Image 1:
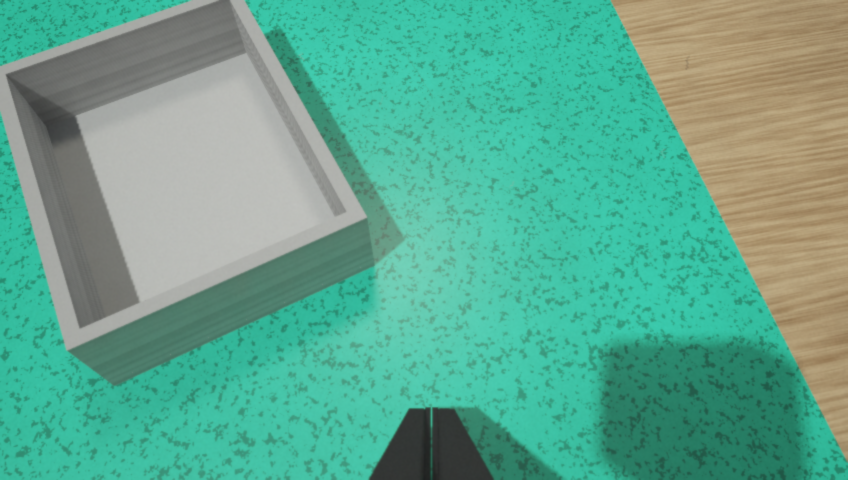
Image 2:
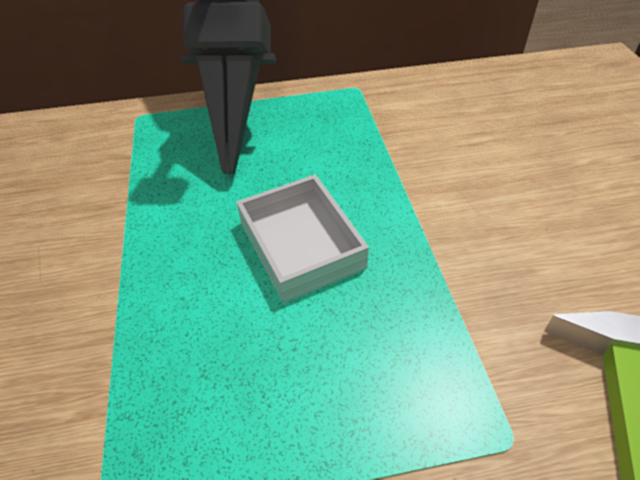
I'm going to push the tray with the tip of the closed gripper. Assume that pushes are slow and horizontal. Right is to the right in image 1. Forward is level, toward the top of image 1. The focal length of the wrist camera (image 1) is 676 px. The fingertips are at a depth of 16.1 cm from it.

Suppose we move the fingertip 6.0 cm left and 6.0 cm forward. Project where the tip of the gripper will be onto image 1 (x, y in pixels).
[219, 214]

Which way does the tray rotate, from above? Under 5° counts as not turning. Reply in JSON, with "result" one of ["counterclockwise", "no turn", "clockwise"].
{"result": "no turn"}
